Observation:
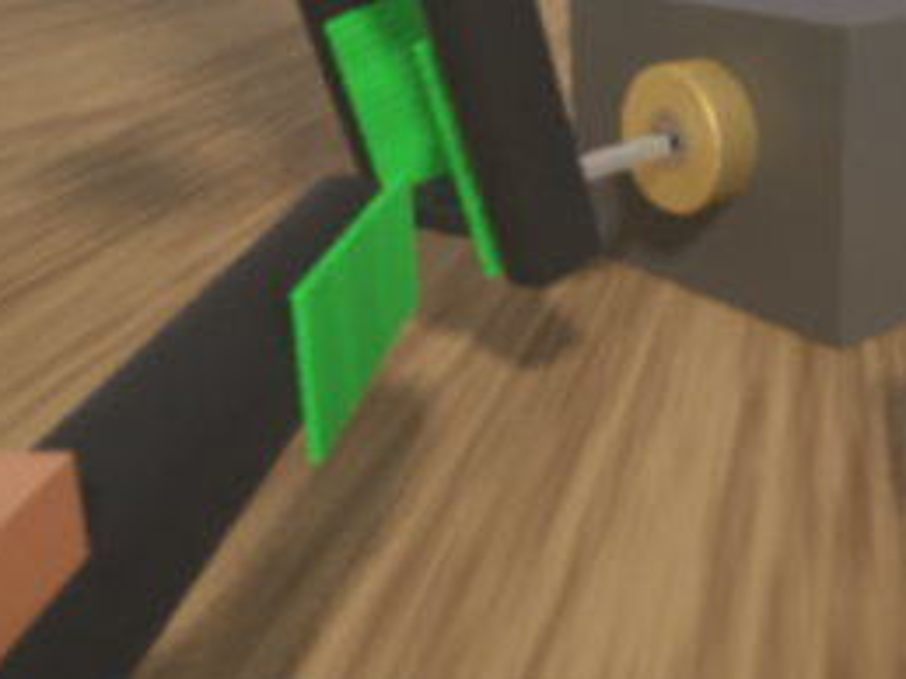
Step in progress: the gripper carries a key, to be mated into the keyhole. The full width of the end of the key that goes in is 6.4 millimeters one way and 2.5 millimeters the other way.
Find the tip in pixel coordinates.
x=666, y=140

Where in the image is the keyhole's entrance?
x=667, y=140

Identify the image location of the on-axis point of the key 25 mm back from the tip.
x=573, y=170

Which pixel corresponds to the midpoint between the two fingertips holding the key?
x=483, y=233

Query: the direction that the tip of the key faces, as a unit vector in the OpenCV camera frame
[0.64, -0.21, 0.74]

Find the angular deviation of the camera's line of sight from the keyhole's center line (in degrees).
51°

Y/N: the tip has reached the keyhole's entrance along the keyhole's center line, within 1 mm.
Yes

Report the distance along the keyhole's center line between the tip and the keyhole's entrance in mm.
0 mm

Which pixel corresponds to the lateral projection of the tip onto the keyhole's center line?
x=666, y=140

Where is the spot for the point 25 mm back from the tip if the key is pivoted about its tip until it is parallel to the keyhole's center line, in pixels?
x=560, y=164

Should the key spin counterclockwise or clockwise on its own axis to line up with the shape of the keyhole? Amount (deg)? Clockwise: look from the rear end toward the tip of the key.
Can't tell exactly from this view: probably between 9° clockwise and 30° counterclockwise. I'd look again from closer, or from another side.

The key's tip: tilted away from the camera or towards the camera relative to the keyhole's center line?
Away

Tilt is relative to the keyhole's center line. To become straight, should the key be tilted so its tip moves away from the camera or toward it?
It should be tilted so its tip moves toward the camera.

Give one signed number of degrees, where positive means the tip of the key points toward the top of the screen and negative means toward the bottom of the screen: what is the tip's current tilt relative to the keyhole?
4

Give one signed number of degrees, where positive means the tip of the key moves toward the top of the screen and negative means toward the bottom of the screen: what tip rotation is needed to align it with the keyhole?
-4
